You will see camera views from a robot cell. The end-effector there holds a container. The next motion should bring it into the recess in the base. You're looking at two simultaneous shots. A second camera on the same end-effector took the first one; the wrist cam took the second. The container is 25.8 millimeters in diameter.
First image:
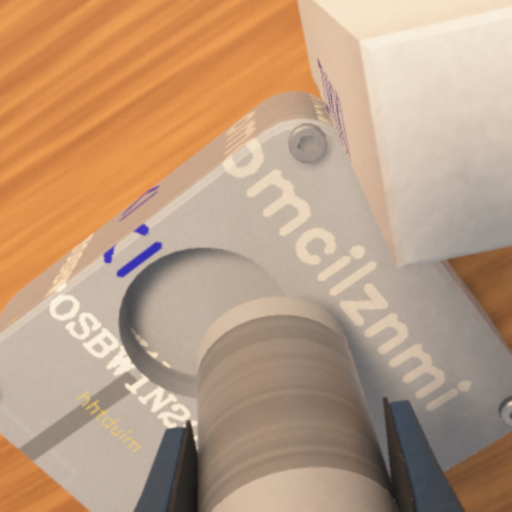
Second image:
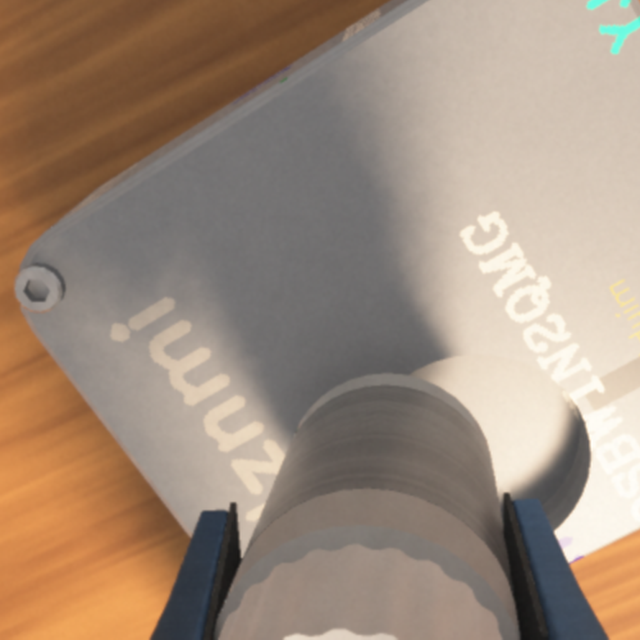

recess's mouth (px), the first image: (205, 326)
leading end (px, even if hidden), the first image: (271, 351)
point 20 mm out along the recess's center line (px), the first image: (196, 393)
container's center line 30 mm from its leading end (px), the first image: (294, 494)
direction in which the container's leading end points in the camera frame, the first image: [-0.11, -0.48, 0.87]
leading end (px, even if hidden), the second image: (390, 466)
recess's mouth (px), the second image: (475, 461)
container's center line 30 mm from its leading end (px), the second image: (375, 585)
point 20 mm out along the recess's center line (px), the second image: (493, 549)
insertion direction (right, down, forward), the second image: [0.02, -0.29, 0.96]
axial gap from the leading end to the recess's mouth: 6 mm
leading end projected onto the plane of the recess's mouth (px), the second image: (389, 442)
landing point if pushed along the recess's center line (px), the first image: (271, 333)

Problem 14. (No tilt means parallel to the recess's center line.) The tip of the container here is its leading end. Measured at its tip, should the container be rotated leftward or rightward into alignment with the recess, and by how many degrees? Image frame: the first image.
Rightward, 5°

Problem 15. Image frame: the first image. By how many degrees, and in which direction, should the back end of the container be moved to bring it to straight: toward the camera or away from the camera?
7°, toward the camera

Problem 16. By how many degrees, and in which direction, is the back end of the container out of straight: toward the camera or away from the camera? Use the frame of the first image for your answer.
7°, away from the camera

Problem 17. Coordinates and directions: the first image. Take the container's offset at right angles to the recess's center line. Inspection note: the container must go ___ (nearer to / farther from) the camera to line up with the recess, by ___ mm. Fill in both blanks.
Nearer to, 1 mm

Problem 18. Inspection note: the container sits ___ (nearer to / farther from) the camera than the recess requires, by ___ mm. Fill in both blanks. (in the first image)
Farther from, 1 mm

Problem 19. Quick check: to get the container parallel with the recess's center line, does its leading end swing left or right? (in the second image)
left
